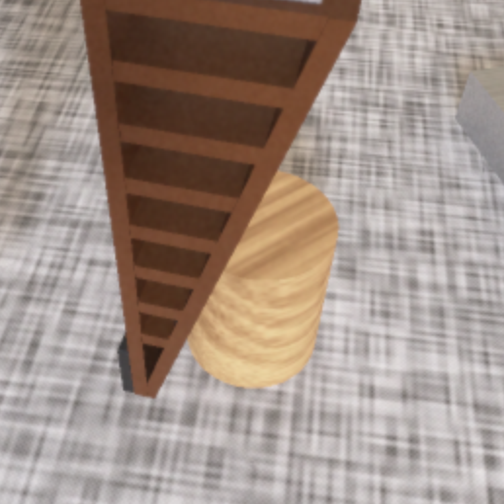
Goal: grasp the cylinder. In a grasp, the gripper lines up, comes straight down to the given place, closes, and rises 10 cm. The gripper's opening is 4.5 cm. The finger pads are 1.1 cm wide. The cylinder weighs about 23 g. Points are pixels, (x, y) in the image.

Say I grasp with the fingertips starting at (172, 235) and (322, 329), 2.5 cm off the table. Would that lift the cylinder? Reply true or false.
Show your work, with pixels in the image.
Way in: clear.
The fingers overlap it by 1.8 cm from their tips.
Width at the pads: 3.3 cm
Once gripped, the pads press on it head-on.
Weight: about 23 g
Center of mass: (255, 281), 0.4 cm horizontally from the middle of where it's gripped
The pads can hold that.
Answer: true
